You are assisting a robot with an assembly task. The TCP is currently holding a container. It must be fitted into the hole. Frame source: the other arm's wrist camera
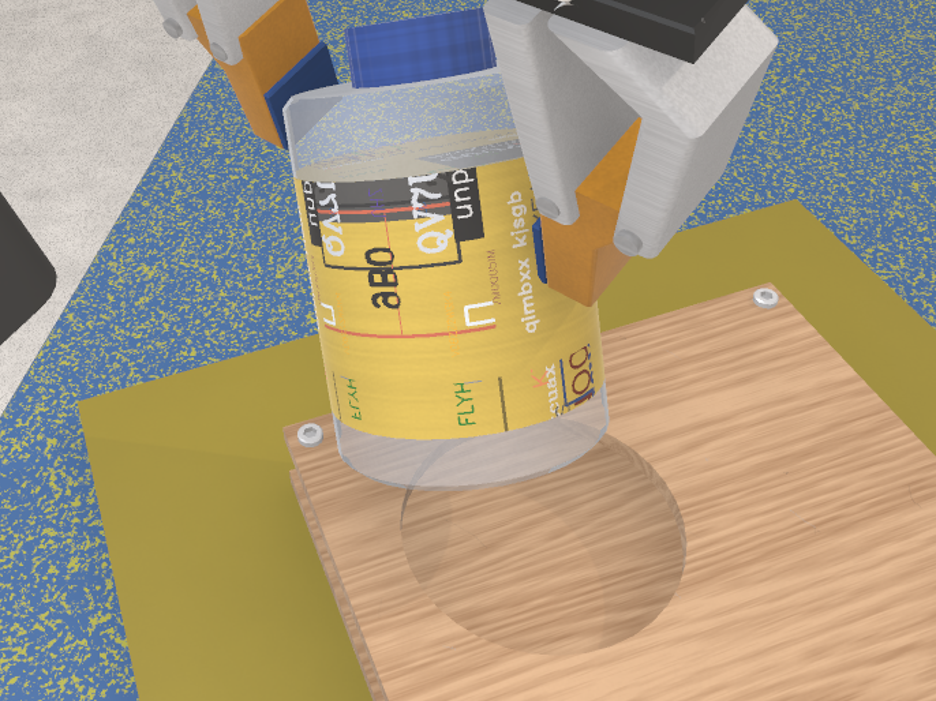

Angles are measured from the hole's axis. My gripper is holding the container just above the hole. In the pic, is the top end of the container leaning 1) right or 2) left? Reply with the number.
2

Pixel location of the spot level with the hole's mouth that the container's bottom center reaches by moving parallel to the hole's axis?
(470, 477)

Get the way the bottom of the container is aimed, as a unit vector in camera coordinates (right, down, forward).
[0.15, 0.96, 0.22]

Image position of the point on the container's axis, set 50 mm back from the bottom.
(443, 217)

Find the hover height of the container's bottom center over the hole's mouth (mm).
15.4 mm

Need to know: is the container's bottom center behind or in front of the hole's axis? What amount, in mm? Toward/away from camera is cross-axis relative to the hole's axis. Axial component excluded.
Behind, 10.6 mm

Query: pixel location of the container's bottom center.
(472, 436)

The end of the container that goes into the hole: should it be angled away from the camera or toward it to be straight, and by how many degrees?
Away from the camera, 28°

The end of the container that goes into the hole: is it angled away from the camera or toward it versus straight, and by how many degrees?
Toward the camera, 28°

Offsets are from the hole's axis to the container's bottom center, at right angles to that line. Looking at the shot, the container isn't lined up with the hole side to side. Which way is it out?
Left

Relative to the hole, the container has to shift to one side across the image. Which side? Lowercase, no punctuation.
right

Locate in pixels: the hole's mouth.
(541, 524)
